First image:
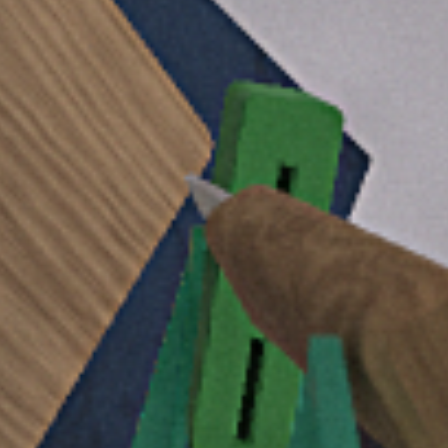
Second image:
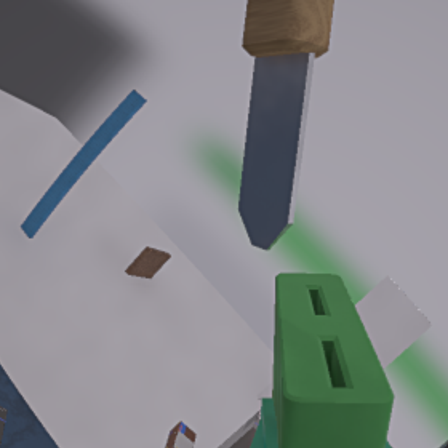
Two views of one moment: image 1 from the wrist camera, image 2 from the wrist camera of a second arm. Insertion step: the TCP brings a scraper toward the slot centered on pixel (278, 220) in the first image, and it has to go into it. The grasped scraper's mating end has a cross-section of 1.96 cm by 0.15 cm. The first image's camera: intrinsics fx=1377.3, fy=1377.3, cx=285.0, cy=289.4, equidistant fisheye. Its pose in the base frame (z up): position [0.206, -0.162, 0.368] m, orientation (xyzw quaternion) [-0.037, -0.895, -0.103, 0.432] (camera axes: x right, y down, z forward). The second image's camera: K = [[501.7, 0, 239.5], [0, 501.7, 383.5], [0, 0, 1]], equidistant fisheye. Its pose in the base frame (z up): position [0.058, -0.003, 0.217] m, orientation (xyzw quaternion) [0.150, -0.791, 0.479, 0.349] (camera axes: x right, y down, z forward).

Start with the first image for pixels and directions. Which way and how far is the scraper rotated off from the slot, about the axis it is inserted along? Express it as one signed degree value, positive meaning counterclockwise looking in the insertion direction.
+38°

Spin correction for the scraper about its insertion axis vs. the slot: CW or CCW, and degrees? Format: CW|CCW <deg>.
CW 38

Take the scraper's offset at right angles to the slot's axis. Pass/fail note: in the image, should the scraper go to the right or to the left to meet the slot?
To the right

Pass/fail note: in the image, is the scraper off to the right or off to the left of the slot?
Off to the left

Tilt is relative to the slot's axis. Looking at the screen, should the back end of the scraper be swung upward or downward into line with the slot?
downward

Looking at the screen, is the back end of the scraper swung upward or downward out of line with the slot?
upward

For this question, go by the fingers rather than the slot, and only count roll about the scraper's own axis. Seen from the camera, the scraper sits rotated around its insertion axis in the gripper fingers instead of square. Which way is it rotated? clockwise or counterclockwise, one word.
counterclockwise

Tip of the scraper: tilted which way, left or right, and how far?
7° to the left

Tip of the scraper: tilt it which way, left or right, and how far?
7° to the right

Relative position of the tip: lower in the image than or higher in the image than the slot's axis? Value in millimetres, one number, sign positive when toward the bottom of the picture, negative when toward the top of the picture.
-2.8

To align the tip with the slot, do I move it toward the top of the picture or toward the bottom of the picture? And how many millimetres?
Down, 2.8 mm
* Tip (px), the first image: (207, 218)
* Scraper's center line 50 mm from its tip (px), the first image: (268, 261)
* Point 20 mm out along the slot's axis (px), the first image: (291, 239)
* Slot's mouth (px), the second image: (317, 299)
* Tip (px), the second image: (260, 247)
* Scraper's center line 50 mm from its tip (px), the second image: (284, 45)
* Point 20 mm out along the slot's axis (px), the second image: (321, 221)
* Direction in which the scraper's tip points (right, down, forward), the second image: [-0.10, 0.89, 0.45]
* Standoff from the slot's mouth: 12.9 mm
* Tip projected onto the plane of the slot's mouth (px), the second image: (259, 297)
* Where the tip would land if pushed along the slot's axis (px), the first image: (202, 207)

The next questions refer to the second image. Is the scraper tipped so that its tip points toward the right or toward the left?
Its tip points toward the left.

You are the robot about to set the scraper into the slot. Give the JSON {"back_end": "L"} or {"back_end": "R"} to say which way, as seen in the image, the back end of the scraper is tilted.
{"back_end": "R"}
